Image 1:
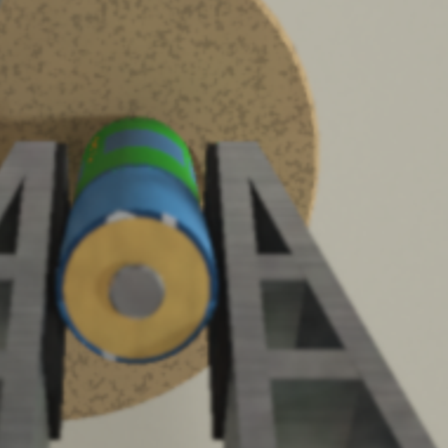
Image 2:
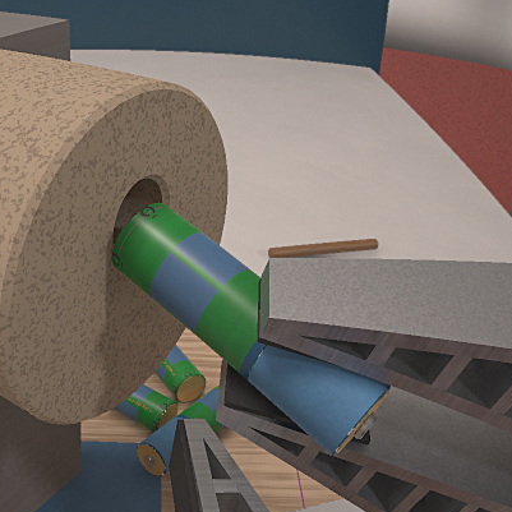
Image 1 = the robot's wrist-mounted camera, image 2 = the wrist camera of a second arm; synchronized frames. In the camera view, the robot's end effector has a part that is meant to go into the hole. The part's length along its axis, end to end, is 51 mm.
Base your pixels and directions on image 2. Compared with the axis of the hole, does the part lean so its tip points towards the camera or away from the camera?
towards

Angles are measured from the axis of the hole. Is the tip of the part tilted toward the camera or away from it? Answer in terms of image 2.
toward

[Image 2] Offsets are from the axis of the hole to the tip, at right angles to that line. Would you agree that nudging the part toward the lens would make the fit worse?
Yes

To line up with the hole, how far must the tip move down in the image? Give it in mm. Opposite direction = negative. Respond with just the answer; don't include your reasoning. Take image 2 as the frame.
-2.8

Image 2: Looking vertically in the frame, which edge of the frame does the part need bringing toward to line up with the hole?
The top edge

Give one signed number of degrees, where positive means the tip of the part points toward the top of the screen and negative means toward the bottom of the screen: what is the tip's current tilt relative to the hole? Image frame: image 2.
15

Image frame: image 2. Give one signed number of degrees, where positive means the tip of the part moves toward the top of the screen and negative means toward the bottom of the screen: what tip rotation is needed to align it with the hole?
-15
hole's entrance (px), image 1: (140, 191)
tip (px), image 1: (136, 170)
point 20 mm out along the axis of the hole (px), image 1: (183, 245)
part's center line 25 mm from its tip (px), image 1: (136, 218)
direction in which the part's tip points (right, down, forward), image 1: [0.00, -0.14, 0.99]
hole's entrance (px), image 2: (142, 220)
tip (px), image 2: (139, 235)
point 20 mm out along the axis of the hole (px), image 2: (238, 257)
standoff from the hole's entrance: 1.8 mm
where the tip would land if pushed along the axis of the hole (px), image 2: (131, 232)
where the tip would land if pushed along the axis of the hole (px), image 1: (133, 166)

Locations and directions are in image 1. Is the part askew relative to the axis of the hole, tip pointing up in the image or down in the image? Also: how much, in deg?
6° down

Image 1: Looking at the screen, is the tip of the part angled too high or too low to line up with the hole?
Too low
